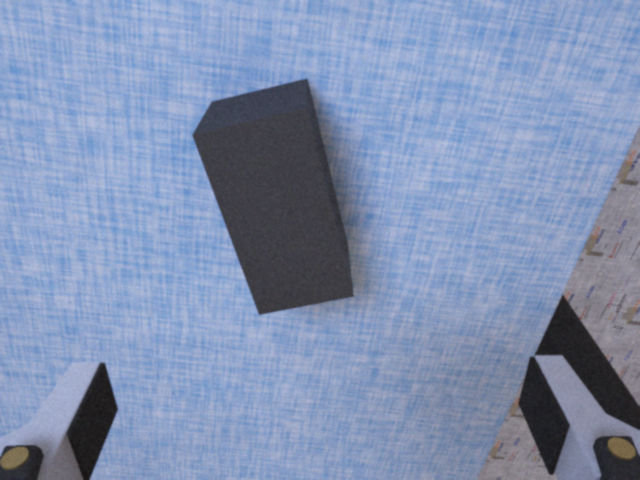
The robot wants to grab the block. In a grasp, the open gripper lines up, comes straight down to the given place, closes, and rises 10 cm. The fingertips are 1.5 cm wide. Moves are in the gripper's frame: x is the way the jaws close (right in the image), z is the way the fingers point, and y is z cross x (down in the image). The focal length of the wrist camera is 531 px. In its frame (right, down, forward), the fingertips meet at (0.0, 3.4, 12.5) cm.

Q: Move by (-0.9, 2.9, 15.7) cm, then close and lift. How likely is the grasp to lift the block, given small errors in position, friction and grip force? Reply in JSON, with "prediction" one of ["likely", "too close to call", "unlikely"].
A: {"prediction": "likely"}
